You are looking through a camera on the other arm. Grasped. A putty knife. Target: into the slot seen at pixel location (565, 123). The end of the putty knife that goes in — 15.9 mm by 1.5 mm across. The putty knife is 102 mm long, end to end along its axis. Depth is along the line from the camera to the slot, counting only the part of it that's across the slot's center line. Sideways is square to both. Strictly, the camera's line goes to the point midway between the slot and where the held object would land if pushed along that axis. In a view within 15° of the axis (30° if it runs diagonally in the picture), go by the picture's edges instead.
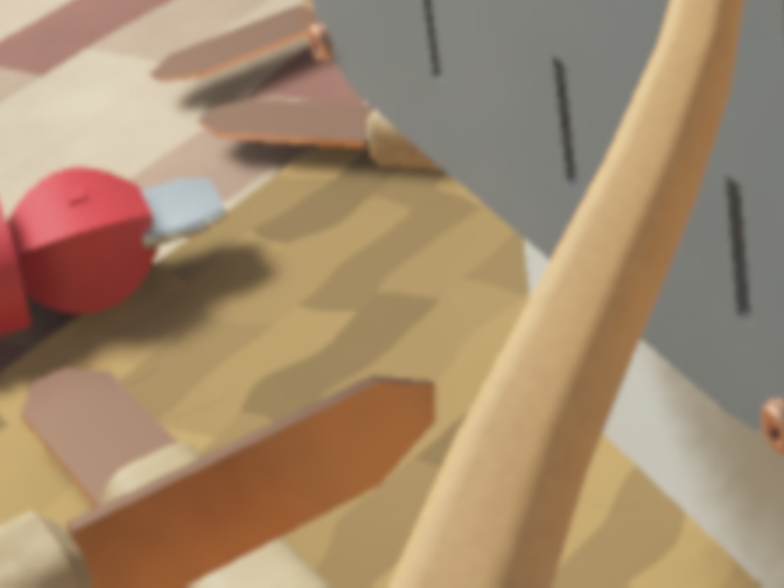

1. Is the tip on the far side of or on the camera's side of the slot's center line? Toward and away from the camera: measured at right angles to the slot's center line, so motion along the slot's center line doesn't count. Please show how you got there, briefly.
Tip at (434, 401), slot at (565, 123)
Gap along the axis ≈ 21.1 mm
Pushed straight in, it lands at (587, 333)
Its miss has a component of 50.6 px away from the camera
Scale that way ≈ 3.04 px/mm
Offset = 50.6 / 3.04 = 16.6 mm
Final answer: Far side
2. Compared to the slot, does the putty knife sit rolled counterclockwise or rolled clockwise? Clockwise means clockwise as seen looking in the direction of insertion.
Clockwise
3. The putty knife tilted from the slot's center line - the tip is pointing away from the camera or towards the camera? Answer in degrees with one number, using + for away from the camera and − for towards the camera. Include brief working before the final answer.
If it were straight, the putty knife would be seen about 73° from end-on
It's seen about 67° from end-on
Its tail end leans 73 - 67 = 6° towards the camera, so its tip points away from the camera
Final answer: 6
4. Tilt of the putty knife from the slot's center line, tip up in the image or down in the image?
Up
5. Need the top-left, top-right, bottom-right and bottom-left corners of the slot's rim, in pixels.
(552, 55), (564, 63), (577, 190), (566, 181)
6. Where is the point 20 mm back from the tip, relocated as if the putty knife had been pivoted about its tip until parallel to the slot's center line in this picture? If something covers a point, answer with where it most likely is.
(273, 472)
